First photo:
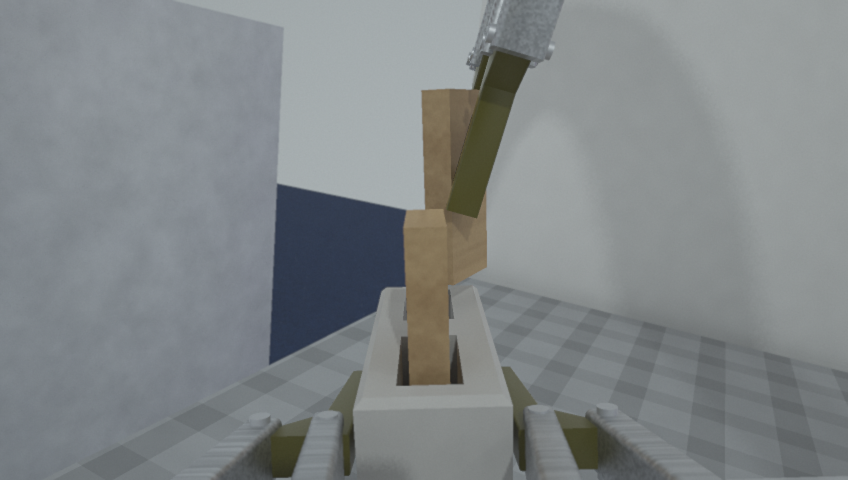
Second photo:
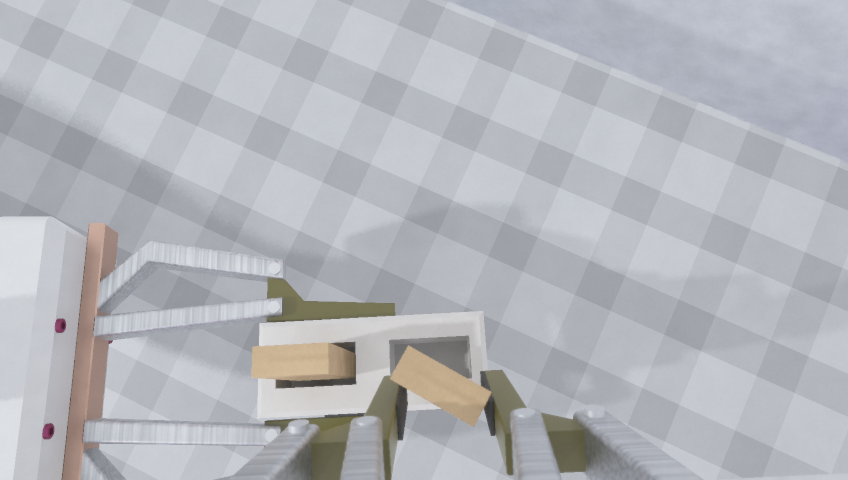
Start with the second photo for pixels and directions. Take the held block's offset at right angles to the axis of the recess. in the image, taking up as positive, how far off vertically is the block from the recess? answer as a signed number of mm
-10 mm
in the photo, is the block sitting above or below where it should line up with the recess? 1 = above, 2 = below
2
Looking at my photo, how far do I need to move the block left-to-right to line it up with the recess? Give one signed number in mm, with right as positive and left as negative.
-4 mm
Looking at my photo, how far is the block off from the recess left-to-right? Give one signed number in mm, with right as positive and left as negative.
+4 mm
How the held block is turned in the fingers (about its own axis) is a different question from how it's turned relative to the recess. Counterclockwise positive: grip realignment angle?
+32°
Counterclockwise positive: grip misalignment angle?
-32°
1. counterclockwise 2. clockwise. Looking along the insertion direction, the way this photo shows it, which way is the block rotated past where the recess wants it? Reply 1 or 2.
2
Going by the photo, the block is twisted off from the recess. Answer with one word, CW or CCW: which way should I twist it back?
CCW
